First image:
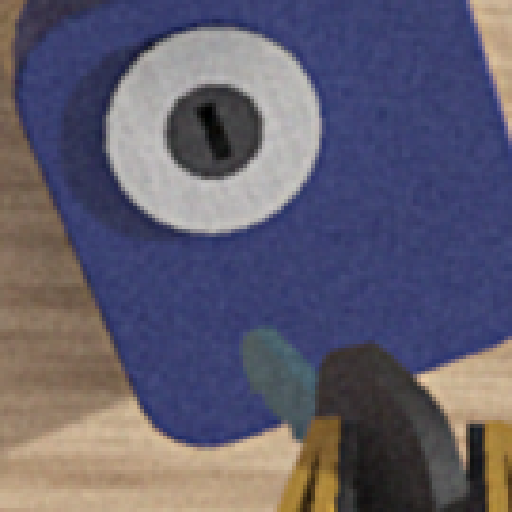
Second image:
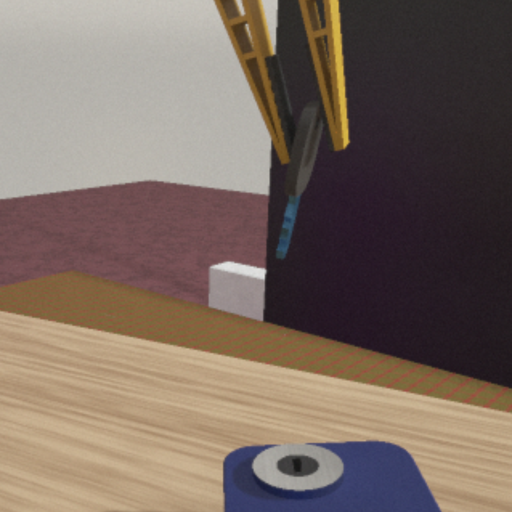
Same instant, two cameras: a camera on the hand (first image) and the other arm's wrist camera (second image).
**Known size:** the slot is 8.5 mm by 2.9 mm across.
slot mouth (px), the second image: (297, 465)
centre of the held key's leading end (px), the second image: (280, 257)
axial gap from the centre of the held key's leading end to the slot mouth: 70.1 mm
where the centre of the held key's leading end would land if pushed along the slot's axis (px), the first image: (190, 140)
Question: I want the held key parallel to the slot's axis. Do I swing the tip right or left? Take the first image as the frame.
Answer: right
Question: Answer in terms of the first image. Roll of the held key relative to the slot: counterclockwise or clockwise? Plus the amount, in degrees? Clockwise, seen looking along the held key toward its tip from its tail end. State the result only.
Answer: 17° clockwise
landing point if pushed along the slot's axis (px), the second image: (287, 465)
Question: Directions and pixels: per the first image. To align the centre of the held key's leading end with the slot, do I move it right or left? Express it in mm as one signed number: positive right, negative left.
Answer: +3.4
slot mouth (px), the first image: (214, 131)
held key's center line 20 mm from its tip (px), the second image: (295, 192)
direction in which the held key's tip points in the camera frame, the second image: [-0.15, 0.90, 0.40]
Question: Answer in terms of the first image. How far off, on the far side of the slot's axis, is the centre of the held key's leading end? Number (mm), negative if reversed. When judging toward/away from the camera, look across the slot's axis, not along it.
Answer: +0.2
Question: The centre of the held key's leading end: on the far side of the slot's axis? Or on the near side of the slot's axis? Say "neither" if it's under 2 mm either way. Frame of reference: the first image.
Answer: neither
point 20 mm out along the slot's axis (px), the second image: (296, 409)
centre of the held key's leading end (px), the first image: (251, 350)
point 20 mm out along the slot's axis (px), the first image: (229, 179)
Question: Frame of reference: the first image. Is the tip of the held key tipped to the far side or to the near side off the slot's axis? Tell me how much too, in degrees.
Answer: 6° to the near side
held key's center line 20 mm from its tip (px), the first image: (330, 437)
